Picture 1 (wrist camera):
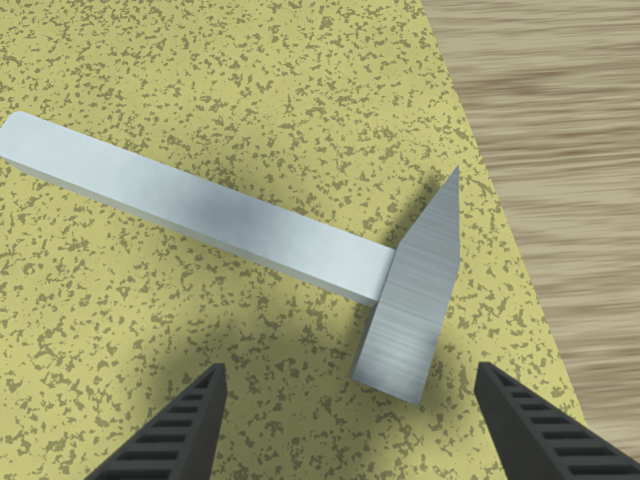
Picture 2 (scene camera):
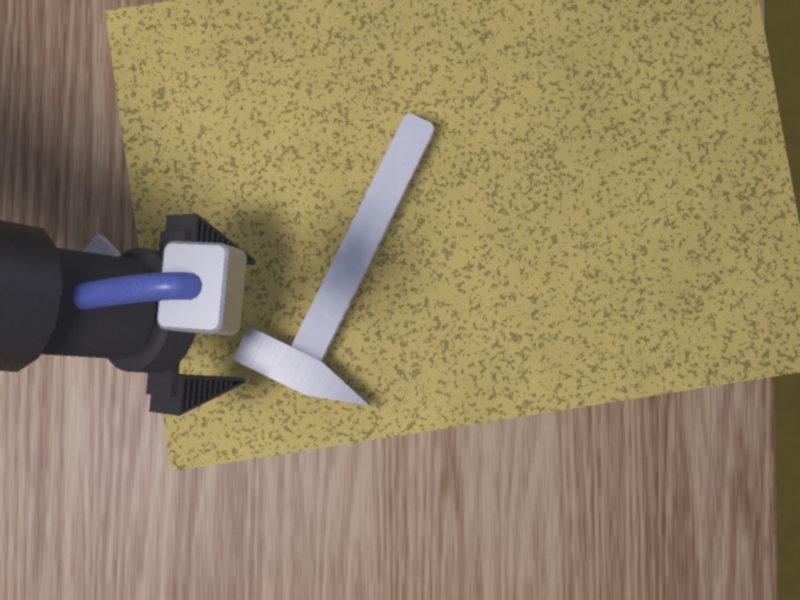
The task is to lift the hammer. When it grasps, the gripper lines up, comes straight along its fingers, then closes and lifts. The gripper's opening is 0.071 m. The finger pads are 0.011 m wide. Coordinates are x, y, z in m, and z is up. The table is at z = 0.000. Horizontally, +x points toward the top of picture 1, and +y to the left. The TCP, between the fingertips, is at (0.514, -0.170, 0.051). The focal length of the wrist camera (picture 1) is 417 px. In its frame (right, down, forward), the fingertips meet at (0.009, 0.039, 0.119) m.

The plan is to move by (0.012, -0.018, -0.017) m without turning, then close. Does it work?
No.
